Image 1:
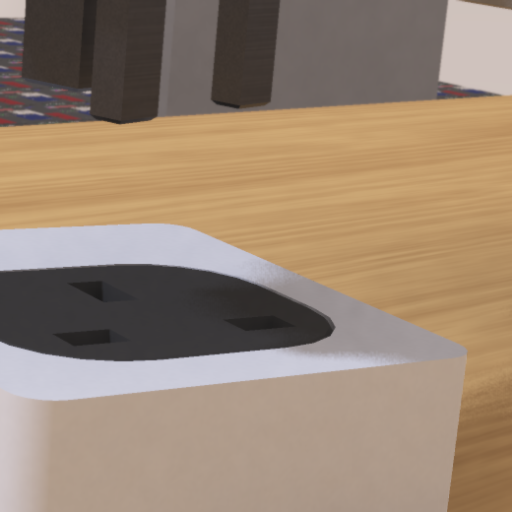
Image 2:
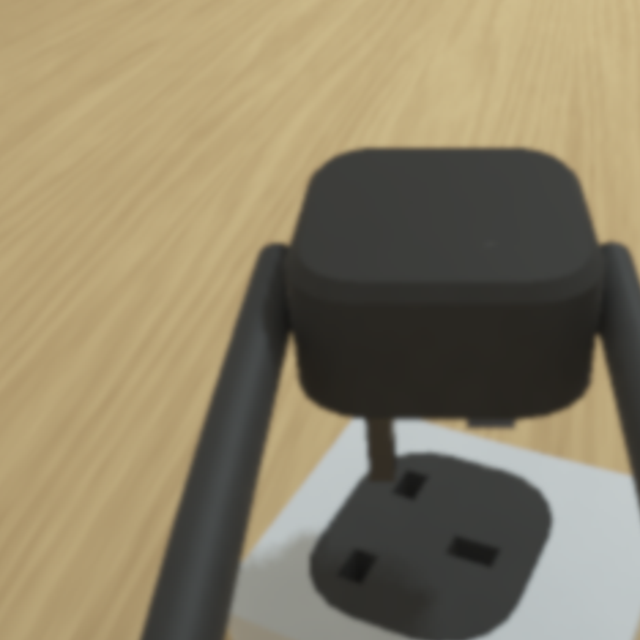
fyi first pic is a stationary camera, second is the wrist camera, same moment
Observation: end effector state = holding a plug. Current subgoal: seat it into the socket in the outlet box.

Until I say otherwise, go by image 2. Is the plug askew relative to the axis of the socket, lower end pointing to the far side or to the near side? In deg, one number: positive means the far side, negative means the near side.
0
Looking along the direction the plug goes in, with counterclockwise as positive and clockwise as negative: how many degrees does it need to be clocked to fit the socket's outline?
-23°
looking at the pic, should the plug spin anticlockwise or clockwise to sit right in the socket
clockwise
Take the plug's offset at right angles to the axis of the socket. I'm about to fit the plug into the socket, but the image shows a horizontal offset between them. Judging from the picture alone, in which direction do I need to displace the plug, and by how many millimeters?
Left, 2.1 mm.
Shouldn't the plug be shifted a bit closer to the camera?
Yes
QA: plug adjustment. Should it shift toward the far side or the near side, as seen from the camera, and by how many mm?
Near side, 4.1 mm
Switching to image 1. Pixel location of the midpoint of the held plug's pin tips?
(114, 97)
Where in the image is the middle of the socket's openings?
(135, 307)
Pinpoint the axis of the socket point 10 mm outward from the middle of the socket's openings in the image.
(141, 224)
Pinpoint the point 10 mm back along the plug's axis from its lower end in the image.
(120, 7)
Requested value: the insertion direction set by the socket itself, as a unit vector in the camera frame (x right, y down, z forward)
[-0.12, 0.96, 0.27]
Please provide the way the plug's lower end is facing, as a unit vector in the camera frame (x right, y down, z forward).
[-0.12, 0.96, 0.27]
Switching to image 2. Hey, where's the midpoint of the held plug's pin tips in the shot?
(444, 423)
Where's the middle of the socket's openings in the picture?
(433, 539)
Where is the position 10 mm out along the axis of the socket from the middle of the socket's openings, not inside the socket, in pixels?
(432, 501)
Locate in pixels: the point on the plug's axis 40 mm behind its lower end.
(444, 207)
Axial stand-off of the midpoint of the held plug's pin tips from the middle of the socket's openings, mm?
24.6 mm
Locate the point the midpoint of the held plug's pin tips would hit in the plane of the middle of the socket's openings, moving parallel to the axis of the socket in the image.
(445, 522)
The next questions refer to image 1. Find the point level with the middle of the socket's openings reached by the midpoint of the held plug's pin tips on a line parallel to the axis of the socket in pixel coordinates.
(98, 309)
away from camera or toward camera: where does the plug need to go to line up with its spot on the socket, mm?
away from camera, 2.1 mm
